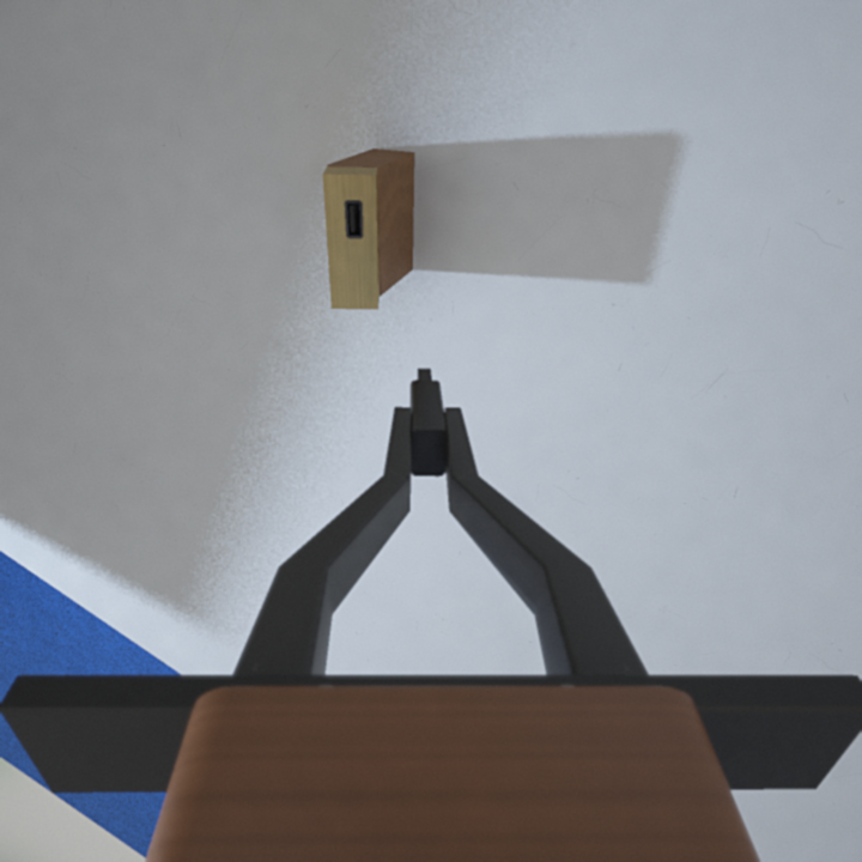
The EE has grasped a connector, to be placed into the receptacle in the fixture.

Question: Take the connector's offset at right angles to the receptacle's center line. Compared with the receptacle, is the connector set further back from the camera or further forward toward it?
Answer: Further back
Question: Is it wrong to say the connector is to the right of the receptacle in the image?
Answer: No
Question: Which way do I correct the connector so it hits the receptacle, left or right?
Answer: left
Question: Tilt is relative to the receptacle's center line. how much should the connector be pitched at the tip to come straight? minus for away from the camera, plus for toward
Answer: +6°
